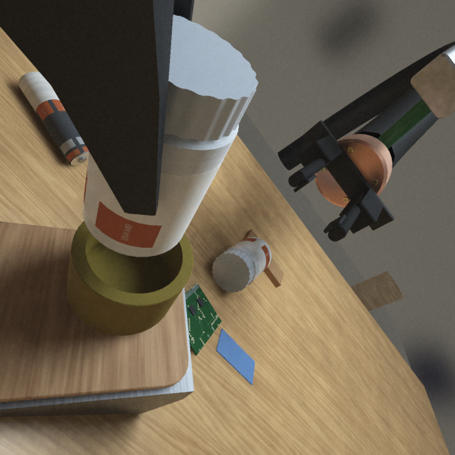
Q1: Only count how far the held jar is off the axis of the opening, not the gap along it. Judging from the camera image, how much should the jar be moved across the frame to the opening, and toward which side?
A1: 4.9 mm toward the right
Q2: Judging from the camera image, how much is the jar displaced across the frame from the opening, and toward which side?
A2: 4.9 mm toward the left
